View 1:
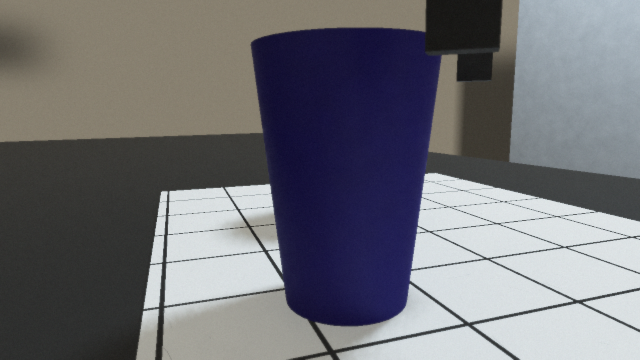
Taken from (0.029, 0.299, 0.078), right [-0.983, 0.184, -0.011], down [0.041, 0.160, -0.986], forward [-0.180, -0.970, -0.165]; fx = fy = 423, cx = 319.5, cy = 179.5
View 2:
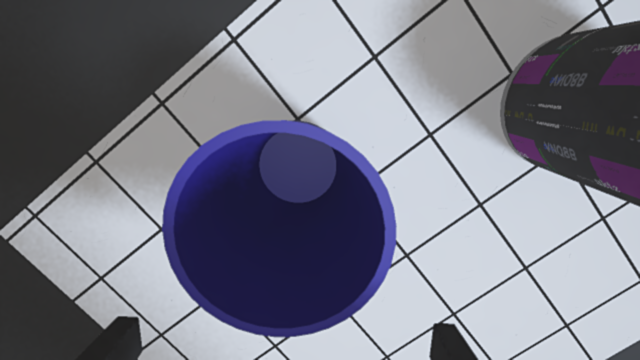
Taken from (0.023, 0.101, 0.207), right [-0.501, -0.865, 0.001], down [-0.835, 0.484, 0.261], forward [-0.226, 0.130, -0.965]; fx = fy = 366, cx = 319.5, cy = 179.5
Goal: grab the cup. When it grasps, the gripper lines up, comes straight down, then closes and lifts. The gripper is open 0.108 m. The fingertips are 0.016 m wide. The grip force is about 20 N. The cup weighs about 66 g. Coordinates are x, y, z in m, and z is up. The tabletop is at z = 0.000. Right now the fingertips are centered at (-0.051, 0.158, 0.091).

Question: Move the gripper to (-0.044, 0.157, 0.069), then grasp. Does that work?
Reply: No.

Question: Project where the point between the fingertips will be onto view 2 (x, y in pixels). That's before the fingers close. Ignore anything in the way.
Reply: (285, 289)

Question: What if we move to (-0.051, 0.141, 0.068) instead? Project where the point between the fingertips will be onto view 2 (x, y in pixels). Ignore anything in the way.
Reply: (325, 284)

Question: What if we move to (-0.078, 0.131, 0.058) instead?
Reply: (371, 308)

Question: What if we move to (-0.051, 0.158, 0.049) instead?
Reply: (293, 279)
